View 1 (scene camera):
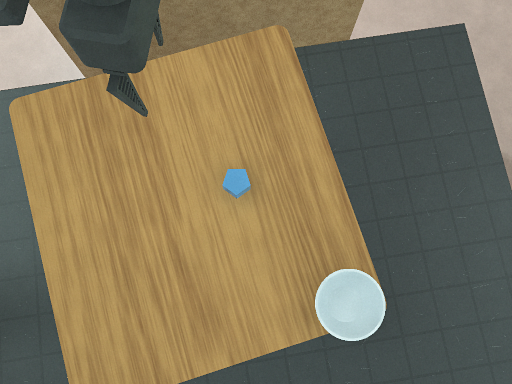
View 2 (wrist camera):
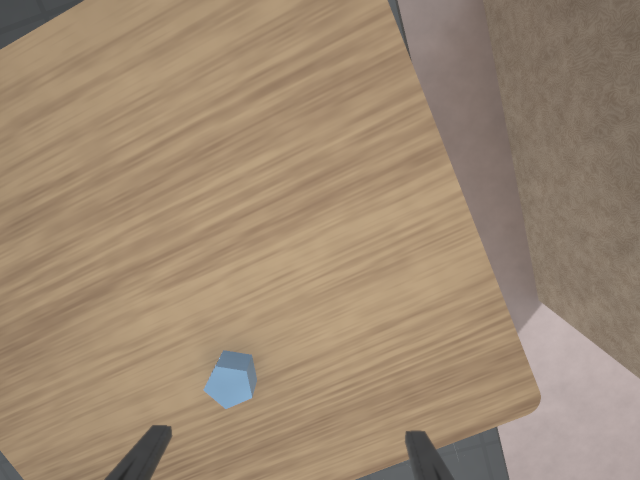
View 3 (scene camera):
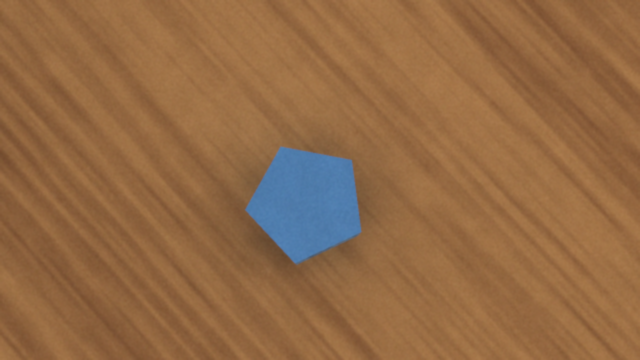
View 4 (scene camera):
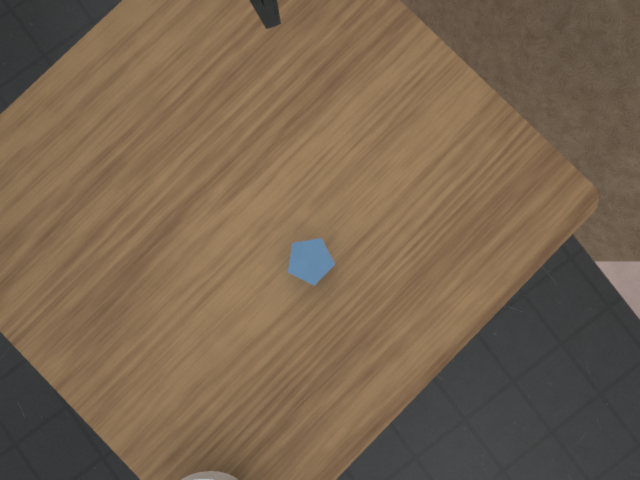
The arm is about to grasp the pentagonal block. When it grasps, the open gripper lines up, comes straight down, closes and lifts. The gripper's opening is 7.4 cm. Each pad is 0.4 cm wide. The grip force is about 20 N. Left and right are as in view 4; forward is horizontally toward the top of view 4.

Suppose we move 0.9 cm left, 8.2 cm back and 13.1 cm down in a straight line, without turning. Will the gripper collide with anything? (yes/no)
no
